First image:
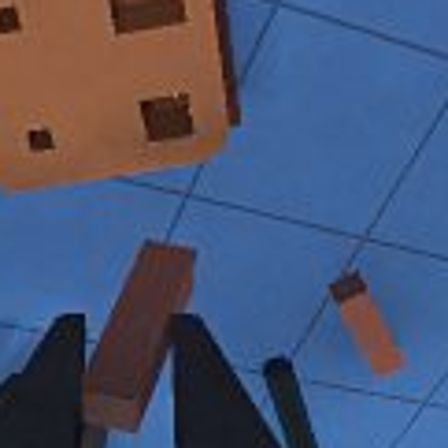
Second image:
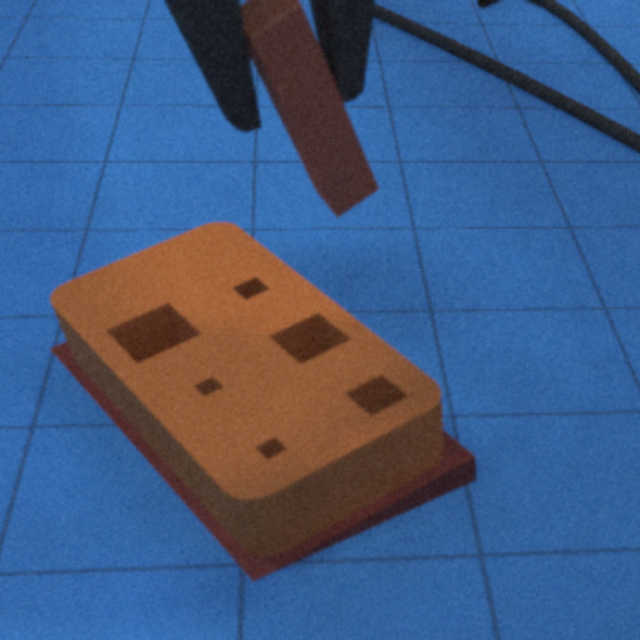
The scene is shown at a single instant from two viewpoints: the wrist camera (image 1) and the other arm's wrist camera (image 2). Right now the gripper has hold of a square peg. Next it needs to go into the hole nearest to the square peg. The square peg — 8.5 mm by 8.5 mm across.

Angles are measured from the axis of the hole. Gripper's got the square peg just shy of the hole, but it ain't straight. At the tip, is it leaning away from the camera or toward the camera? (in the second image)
Away
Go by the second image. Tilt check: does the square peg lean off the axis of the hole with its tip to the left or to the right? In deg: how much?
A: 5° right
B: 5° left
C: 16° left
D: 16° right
D
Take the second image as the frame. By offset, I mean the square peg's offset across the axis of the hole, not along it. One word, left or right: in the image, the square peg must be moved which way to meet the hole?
right
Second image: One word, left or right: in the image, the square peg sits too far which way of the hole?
left
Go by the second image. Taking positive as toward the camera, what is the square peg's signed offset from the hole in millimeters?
+1.2 mm
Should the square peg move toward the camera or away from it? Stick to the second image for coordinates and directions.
away
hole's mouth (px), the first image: (167, 118)
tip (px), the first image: (170, 261)
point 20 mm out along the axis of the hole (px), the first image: (171, 177)
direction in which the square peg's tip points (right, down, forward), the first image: [0.31, -0.69, 0.65]
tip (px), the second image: (348, 192)
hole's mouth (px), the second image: (376, 393)
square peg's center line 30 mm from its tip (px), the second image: (270, 21)
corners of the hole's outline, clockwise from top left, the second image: (344, 392), (381, 373), (408, 395), (370, 414)
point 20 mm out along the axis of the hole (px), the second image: (366, 307)
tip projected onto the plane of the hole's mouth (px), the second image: (373, 398)
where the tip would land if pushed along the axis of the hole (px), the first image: (161, 123)
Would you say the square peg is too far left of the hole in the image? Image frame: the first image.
Yes
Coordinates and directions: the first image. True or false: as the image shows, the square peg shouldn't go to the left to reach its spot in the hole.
True
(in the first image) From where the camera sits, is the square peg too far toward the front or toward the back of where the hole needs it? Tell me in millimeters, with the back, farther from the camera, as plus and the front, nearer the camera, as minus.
+0.8 mm
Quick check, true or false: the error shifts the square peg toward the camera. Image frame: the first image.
False
